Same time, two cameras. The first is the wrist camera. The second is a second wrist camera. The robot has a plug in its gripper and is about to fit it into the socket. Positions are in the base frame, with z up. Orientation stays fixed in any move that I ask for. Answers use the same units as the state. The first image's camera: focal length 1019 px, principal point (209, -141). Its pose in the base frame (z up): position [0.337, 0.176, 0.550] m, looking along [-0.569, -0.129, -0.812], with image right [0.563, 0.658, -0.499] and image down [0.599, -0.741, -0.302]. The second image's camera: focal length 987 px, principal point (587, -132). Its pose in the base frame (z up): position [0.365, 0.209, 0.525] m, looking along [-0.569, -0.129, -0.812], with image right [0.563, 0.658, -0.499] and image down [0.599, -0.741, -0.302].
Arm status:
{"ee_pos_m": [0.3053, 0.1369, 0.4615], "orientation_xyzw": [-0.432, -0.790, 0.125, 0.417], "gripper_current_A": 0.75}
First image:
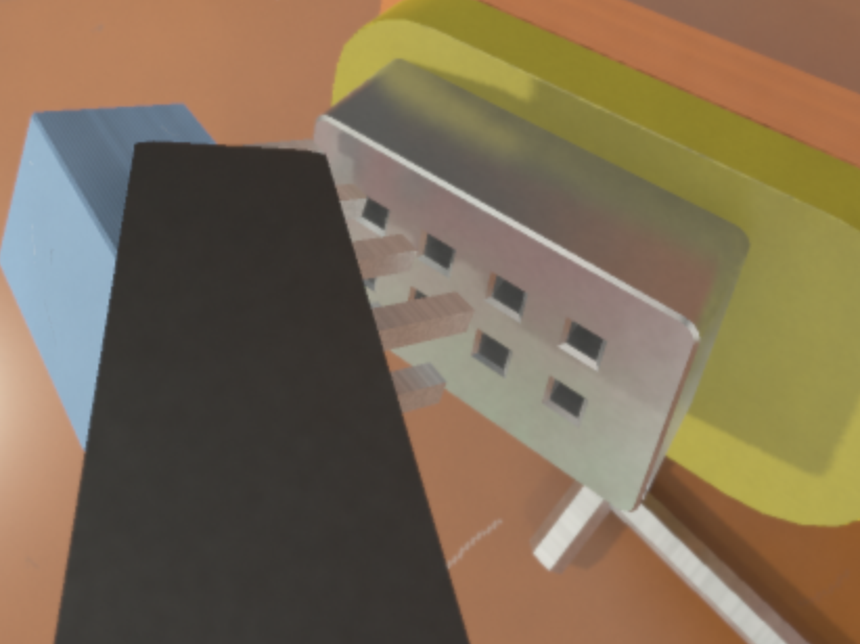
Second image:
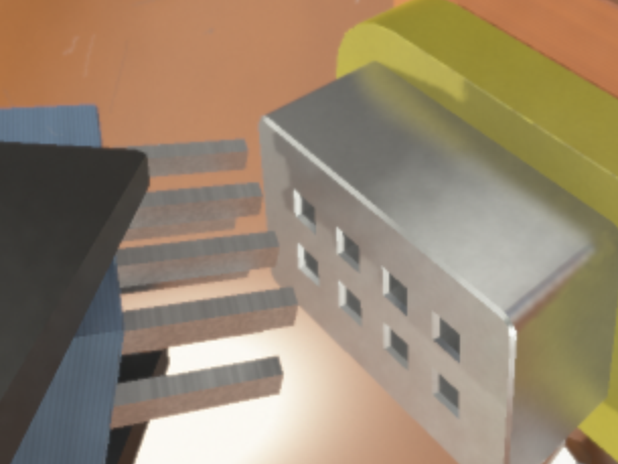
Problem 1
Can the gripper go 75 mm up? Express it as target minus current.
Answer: [0.0000, 0.0000, 0.0750]
